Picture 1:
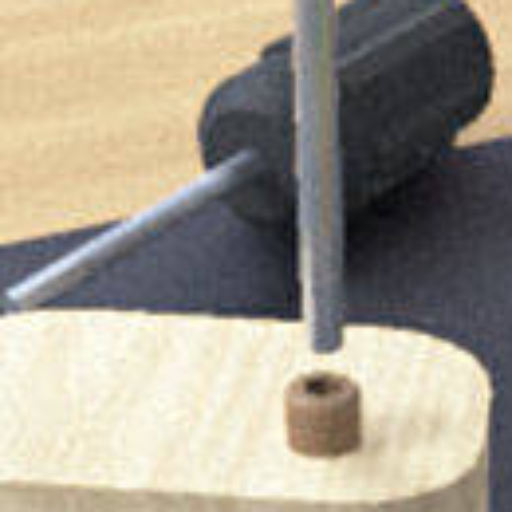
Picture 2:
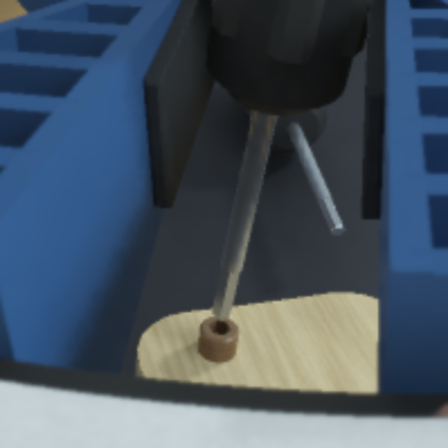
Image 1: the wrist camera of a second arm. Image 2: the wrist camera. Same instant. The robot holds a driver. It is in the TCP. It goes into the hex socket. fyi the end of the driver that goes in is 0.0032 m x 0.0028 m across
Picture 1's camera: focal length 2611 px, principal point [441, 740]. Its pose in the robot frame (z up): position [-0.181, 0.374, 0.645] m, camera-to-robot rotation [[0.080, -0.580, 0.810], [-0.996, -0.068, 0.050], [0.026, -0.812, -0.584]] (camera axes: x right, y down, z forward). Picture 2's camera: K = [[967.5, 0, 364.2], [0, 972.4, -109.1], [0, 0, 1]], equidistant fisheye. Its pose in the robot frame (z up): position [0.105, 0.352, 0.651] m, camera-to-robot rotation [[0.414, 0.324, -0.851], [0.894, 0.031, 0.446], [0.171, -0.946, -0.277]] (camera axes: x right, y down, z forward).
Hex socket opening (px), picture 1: [323, 386]
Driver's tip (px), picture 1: [325, 348]
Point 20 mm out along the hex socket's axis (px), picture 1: [323, 147]
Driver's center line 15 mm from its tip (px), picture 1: [319, 163]
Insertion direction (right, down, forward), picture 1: [-0.03, 0.81, 0.58]
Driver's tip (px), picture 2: [221, 312]
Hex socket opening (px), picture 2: [219, 327]
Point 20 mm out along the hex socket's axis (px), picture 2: [233, 226]
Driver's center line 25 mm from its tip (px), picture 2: [249, 187]
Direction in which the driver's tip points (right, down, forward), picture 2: [-0.23, 0.92, 0.32]
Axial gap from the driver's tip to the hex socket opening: 3.3 mm
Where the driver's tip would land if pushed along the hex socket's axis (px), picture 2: [219, 328]
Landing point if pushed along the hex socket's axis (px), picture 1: [325, 386]

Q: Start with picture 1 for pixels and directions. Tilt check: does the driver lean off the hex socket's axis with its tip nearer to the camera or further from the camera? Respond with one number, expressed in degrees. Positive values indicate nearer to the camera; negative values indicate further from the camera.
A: 4.1

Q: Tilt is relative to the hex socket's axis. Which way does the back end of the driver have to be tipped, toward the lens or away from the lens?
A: Toward the lens

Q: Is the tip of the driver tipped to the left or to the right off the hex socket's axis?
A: Right

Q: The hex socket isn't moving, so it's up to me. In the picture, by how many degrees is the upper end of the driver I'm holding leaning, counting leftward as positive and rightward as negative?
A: 1.7°
